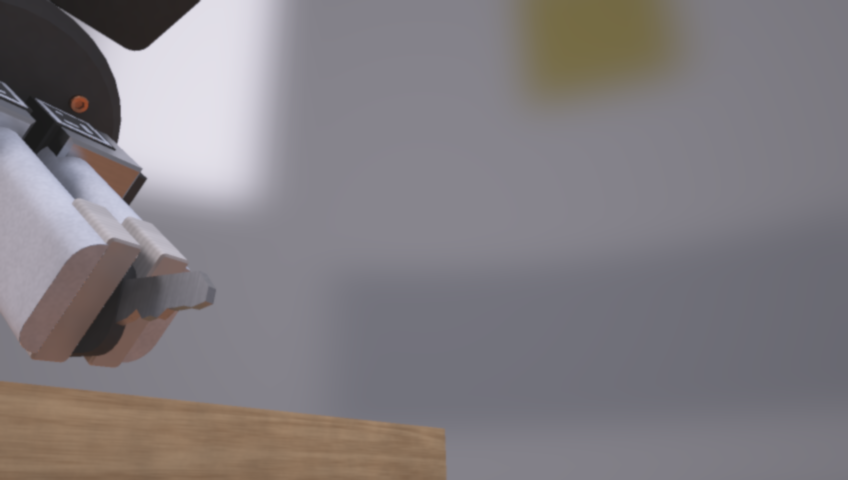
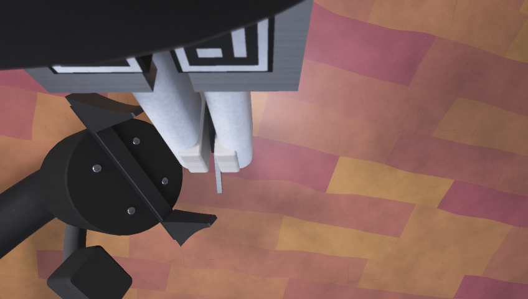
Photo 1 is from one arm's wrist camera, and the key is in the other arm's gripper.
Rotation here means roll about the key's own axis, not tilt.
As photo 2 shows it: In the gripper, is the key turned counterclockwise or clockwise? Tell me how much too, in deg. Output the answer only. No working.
Counterclockwise, 6°

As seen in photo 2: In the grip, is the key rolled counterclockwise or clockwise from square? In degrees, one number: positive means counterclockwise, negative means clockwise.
6

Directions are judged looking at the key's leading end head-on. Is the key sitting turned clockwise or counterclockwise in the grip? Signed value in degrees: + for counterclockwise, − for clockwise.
-6

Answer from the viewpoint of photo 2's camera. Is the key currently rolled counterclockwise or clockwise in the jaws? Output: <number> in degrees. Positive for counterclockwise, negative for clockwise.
6
